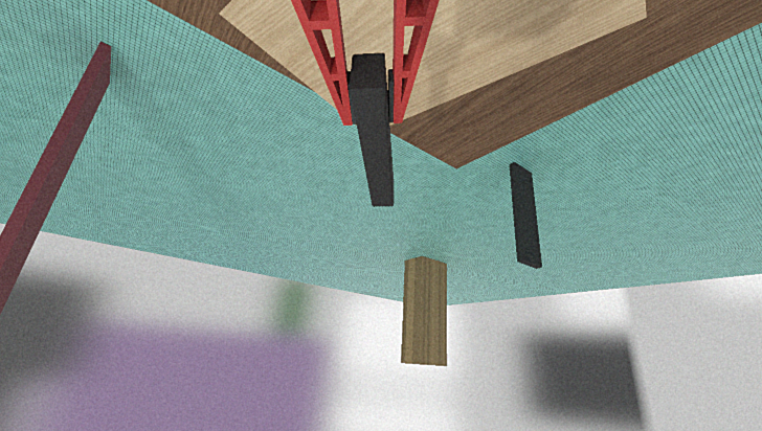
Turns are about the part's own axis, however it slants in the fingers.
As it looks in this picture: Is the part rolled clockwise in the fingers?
Yes
